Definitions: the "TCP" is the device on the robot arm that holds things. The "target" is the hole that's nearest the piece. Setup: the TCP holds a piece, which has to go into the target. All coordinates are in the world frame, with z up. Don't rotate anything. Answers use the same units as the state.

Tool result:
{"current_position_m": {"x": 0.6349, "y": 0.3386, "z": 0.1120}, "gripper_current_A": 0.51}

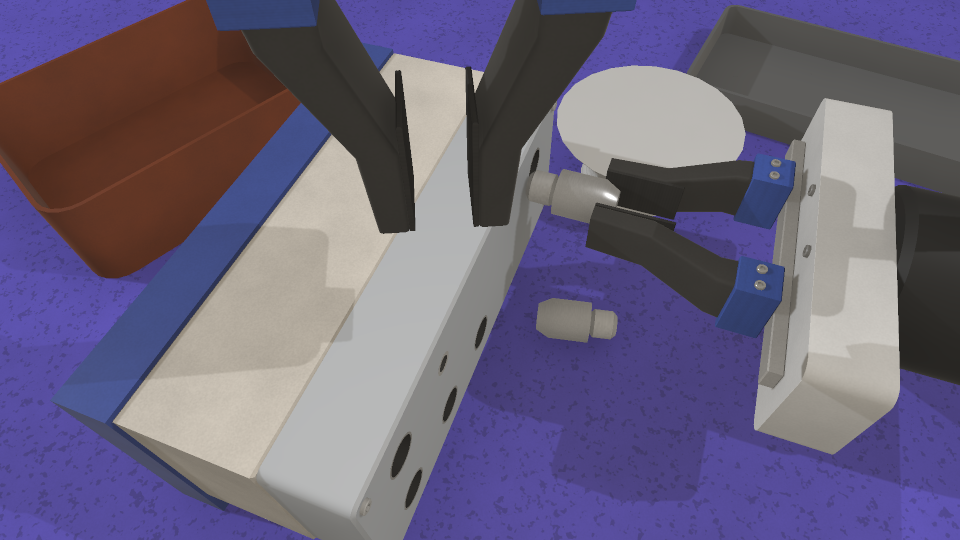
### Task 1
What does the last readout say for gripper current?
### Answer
0.51 A
